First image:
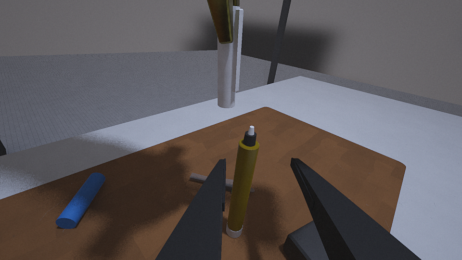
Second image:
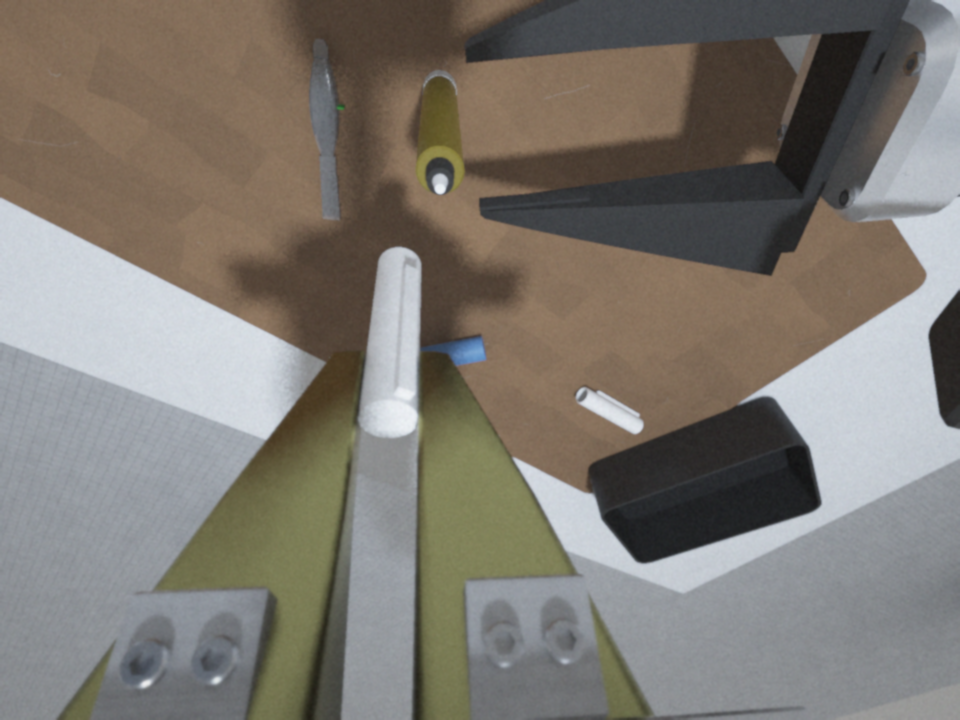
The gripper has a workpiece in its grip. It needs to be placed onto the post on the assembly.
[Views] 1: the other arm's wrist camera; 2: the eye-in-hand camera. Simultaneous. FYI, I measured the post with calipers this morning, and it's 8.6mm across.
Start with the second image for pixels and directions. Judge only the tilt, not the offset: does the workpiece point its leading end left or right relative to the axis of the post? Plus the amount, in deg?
Left, 1°
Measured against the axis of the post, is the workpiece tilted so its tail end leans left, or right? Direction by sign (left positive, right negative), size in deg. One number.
-1
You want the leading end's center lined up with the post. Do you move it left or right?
Right
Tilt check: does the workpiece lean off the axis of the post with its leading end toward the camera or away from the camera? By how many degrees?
Toward, 3°
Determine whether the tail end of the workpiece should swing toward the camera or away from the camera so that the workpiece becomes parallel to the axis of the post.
Toward
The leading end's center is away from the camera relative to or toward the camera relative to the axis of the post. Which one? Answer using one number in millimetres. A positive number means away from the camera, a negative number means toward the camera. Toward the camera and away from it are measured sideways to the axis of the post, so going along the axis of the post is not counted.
+20.3
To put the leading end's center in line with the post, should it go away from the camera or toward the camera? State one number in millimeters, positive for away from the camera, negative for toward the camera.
-20.3
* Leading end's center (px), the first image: (226, 105)
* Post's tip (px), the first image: (252, 126)
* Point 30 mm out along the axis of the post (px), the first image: (260, 80)
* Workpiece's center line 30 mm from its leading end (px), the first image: (227, 58)
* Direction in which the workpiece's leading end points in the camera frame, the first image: [-0.04, 0.86, 0.50]
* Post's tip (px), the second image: (440, 188)
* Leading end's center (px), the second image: (399, 265)
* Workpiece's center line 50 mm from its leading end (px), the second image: (390, 396)
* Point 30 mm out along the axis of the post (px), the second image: (440, 241)
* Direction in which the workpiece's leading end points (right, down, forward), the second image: [-0.07, -0.70, 0.72]
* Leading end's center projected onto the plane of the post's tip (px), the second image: (401, 252)
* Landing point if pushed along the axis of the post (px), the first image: (225, 115)
